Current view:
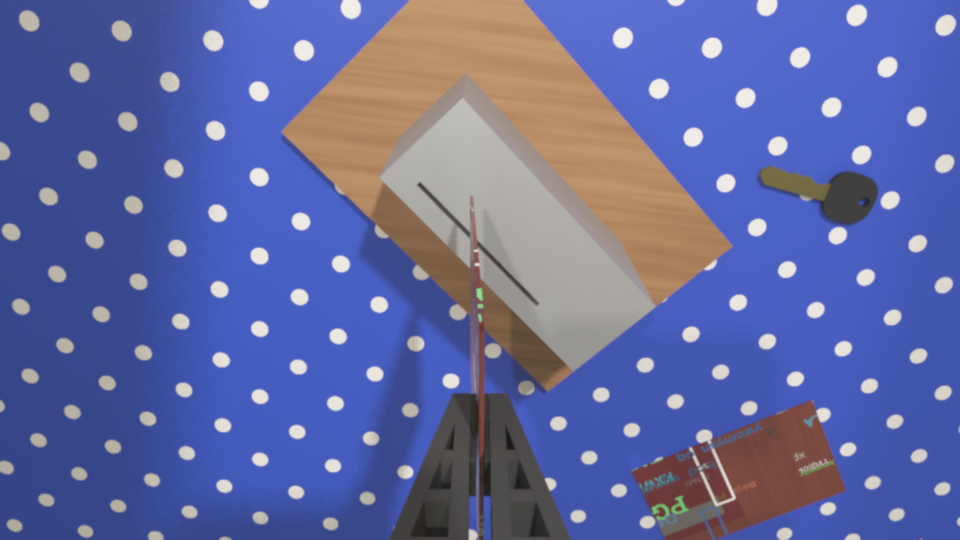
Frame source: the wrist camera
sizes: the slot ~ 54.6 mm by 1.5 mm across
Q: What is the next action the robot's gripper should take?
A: Twist the gripped plastic card 43° counterclockwise, as seen from its rear end. Shift the gripped plastic card 2 mm right and 5 mm to the near side. Then push it straight in.
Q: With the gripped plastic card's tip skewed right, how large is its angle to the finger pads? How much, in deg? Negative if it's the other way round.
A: -2
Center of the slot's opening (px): (480, 246)
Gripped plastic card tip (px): (471, 287)
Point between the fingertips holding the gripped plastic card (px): (479, 409)
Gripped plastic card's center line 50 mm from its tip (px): (476, 367)
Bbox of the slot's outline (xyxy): [418, 184, 538, 305]
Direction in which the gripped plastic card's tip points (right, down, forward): [-0.03, -0.34, 0.94]
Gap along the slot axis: 20 mm
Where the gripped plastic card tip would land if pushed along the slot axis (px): (472, 262)
